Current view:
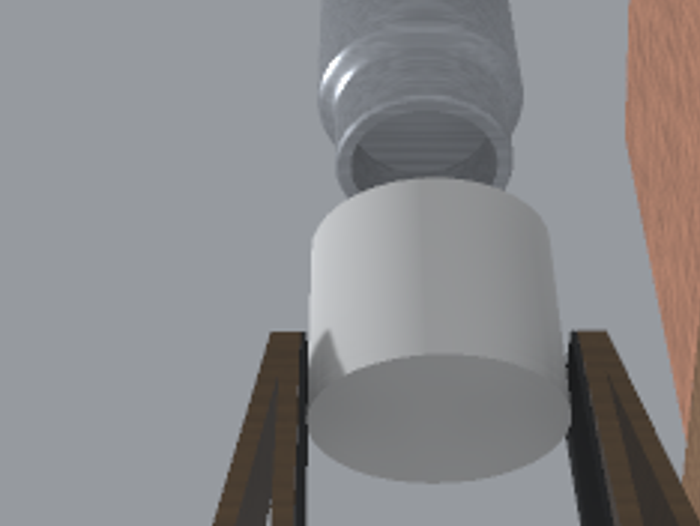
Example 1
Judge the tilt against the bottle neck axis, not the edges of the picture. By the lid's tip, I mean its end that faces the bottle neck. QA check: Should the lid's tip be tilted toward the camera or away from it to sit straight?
The tip should be tilted 10° away from the camera.
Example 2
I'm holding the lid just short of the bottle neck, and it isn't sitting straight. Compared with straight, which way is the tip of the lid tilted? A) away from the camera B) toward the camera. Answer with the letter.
B
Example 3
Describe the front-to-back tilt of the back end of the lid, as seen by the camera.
Leaning away from the camera
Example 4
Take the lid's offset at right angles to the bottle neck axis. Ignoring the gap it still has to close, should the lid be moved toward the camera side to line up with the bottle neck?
No
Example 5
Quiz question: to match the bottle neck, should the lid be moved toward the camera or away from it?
Away from it
